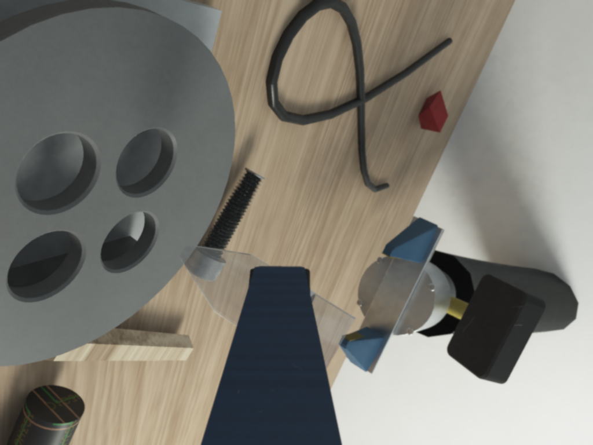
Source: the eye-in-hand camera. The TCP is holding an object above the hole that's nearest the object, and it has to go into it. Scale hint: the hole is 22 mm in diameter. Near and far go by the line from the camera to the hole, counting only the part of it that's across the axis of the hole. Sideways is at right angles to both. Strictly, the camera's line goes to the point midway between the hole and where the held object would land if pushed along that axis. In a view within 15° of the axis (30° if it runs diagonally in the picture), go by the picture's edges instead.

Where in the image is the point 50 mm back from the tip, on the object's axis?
(325, 341)
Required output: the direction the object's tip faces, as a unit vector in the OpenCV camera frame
[-0.84, -0.50, 0.20]
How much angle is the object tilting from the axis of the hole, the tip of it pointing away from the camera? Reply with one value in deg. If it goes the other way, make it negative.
-10
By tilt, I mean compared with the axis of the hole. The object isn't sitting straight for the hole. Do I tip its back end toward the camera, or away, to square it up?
Toward
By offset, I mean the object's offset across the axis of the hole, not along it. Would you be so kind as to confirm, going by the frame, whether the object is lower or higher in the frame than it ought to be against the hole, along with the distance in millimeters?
Higher, 7.5 mm
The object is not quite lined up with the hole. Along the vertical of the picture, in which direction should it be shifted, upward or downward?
Downward
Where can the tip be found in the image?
(185, 252)
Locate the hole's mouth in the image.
(131, 242)
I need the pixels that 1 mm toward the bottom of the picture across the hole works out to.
3.1
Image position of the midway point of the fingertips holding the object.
(281, 306)
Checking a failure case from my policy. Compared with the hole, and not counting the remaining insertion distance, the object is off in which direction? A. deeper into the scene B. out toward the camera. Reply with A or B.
B
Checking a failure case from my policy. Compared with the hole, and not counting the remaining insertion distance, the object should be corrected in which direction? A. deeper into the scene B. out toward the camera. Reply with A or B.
A
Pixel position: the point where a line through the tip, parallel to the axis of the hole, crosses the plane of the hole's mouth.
(137, 217)
